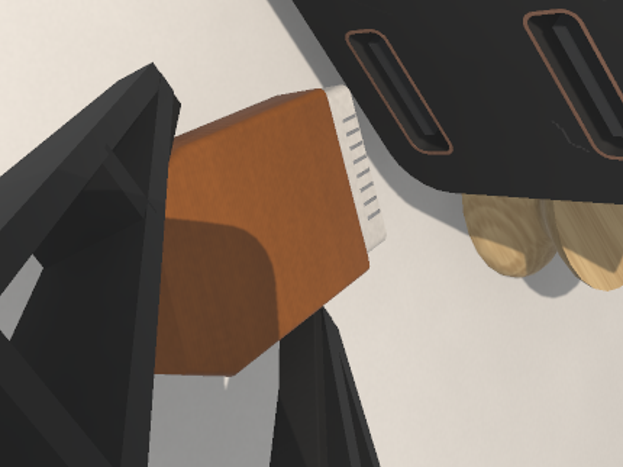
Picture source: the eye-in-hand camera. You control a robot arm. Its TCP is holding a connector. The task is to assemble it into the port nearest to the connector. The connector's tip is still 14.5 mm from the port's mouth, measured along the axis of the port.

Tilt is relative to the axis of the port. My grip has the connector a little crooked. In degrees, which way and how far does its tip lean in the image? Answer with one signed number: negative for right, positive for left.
-13°
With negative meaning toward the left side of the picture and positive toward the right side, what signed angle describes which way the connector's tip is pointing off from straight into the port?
+13°
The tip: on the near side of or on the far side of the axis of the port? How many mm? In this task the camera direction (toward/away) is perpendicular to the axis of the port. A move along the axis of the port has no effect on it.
0 mm
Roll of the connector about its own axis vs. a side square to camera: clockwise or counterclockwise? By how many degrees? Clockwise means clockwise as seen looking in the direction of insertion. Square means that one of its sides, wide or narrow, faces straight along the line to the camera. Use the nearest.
Clockwise, 19°
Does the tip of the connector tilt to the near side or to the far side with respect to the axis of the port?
Far side
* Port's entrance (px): (399, 93)
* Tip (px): (350, 163)
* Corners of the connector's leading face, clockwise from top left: (312, 89), (348, 83), (389, 241), (351, 243)
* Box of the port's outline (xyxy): [344, 31, 453, 151]
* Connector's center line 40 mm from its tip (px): (166, 270)
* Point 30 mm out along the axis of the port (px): (287, 245)
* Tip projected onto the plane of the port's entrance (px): (400, 95)
